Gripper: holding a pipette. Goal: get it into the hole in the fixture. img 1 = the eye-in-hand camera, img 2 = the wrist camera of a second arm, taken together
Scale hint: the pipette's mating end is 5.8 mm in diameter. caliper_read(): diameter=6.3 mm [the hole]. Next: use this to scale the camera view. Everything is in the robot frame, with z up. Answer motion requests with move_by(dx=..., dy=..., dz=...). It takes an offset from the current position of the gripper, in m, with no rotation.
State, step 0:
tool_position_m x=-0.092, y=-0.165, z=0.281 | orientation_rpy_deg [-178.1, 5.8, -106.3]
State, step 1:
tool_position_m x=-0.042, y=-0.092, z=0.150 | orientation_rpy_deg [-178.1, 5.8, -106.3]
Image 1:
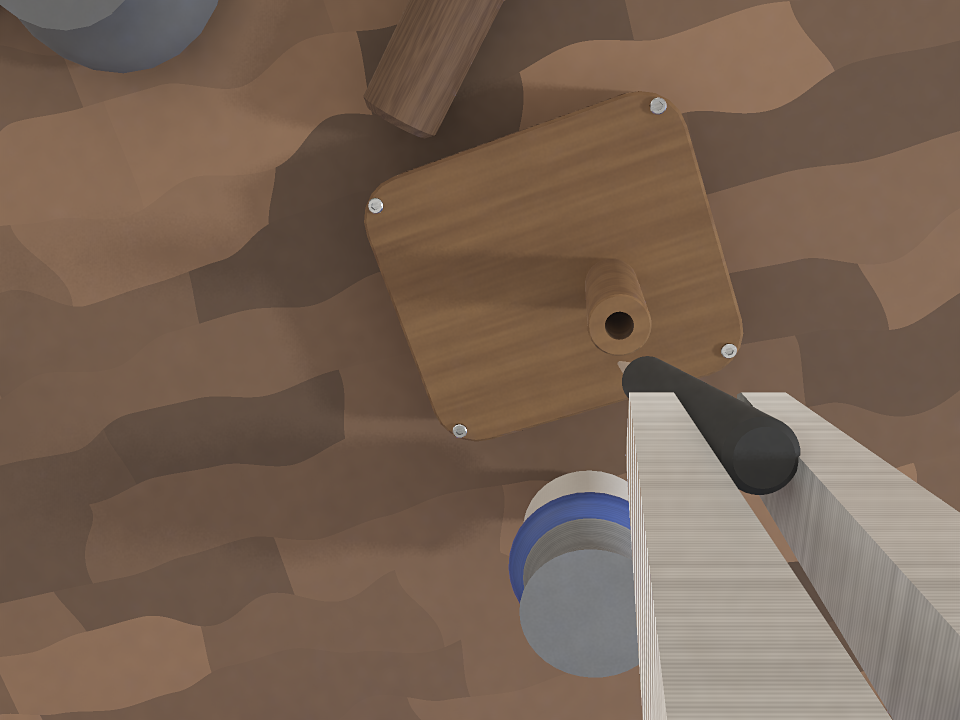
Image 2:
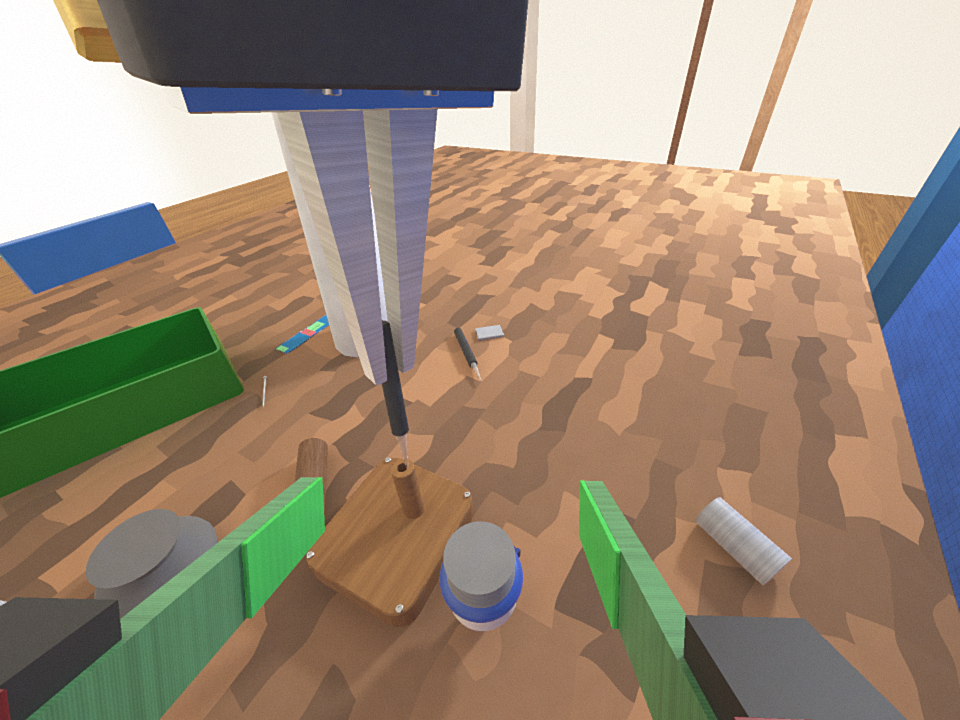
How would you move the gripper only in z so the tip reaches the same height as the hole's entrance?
move_by(dx=0.000, dy=0.000, dz=-0.006)
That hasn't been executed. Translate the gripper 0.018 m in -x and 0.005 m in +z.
move_by(dx=-0.018, dy=0.000, dz=0.005)
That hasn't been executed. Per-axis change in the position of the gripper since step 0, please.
x=0.050, y=0.073, z=-0.131
